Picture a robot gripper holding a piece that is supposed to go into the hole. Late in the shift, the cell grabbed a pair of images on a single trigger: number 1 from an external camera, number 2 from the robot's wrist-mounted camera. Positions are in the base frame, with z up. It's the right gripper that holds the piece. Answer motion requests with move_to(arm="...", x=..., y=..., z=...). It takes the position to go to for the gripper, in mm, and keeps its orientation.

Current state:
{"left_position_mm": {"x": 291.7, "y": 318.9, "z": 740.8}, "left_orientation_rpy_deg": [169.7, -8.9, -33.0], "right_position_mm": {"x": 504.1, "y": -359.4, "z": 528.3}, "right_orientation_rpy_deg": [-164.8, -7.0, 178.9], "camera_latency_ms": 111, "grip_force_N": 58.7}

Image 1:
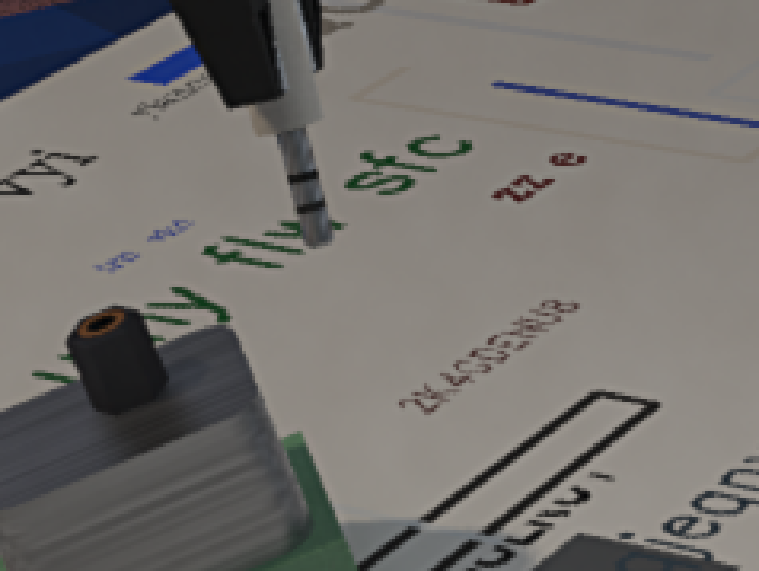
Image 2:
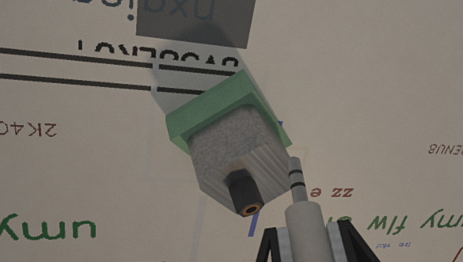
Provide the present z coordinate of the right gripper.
528.3
